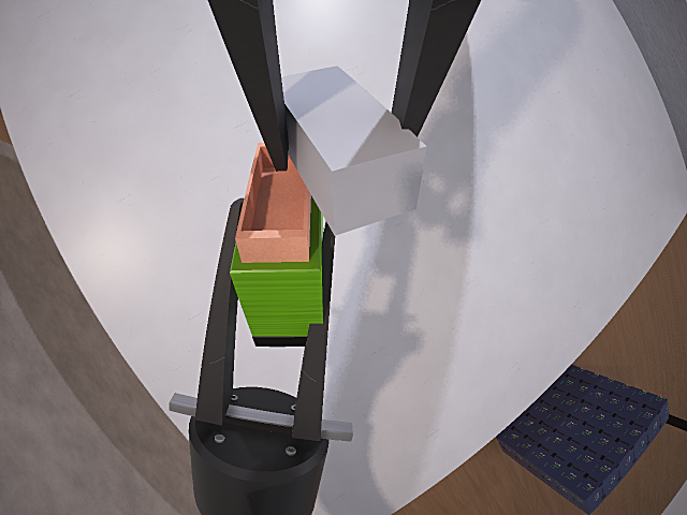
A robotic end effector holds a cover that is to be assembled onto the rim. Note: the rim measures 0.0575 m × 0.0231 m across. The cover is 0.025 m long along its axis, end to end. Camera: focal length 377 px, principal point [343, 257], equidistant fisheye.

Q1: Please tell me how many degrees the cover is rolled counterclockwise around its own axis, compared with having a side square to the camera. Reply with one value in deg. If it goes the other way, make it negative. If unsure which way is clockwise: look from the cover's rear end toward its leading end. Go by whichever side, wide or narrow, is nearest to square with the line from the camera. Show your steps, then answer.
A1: Across its leading end, its midline runs from [300, 176] to [372, 156]
Square to the camera, that would run from [298, 167] to [376, 164]
So it's rolled about 22° counterclockwise
So: +22
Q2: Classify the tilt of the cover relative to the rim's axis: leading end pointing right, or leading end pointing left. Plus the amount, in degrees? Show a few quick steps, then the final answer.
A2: Leading end at [337, 165]
20 mm back along its center line: [335, 118]
If it were straight, that would be at [337, 116]
The difference has a component of 2.0 px left
At about 3.04 px/mm, that's 2.0 / 3.04 = 0.7 mm
Its rear end leans asin(0.7 / 20) = 2° that way, so its leading end points right
So: Right, 2 deg
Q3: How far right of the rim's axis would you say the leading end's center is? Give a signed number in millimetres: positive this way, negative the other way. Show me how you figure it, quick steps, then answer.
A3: Leading end at [337, 165], rim at [278, 181]
Gap along the axis ≈ 5.8 mm
Pushed straight on, it lands at [337, 178]
Its miss has a component of 59.0 px right
Scale that way ≈ 2.71 px/mm
Offset = 59.0 / 2.71 = 21.8 mm
So: +21.8
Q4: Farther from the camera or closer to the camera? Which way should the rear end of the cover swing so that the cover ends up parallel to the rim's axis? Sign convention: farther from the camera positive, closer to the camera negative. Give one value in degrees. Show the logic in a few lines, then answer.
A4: If it were straight, the cover would be seen about 55° from end-on
It's seen about 52° from end-on
Its rear end leans 55 - 52 = 3° closer to the camera, so its leading end points farther from the camera
So: +3
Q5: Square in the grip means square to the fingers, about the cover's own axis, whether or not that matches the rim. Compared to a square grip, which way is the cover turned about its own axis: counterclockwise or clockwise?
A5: Counterclockwise
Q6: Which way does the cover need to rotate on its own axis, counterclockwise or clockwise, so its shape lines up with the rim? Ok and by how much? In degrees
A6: Clockwise, 22 deg
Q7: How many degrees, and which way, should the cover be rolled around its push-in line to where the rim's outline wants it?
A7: 22° clockwise.
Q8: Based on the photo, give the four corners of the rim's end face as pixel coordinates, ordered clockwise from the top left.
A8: [258, 142], [311, 140], [307, 237], [235, 238]
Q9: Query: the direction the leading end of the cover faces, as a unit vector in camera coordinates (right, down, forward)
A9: [0.01, 0.62, 0.78]
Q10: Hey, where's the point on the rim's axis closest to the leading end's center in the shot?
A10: [276, 169]
